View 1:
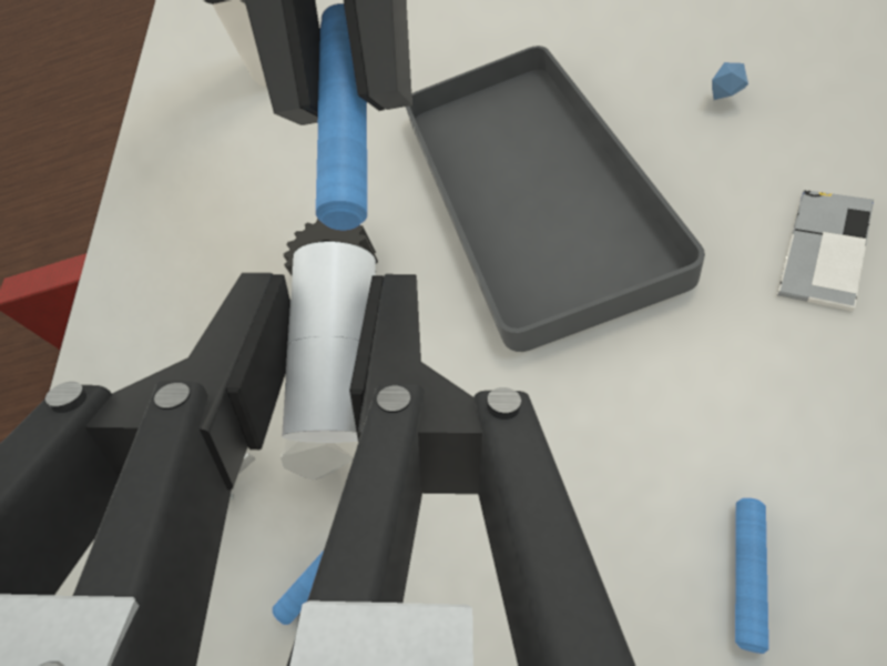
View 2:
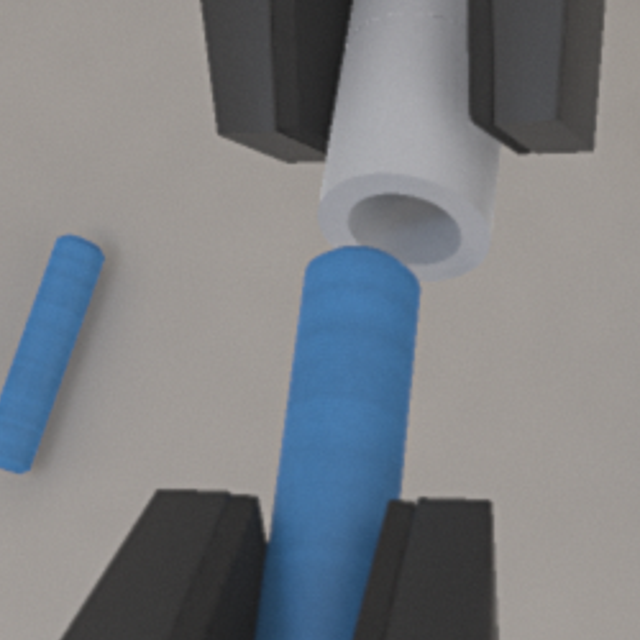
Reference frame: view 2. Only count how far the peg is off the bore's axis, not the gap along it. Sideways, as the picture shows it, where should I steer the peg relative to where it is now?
Further right
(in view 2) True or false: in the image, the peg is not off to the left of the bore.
False
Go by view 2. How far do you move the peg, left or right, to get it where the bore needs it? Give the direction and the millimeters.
3.0 mm right
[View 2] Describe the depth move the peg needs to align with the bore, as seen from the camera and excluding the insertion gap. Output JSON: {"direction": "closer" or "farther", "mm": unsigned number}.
{"direction": "farther", "mm": 2.5}
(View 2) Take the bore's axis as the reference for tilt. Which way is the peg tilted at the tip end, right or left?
Left
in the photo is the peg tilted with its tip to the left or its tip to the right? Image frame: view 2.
left
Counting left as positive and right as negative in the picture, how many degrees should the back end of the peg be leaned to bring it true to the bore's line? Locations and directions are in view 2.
2°
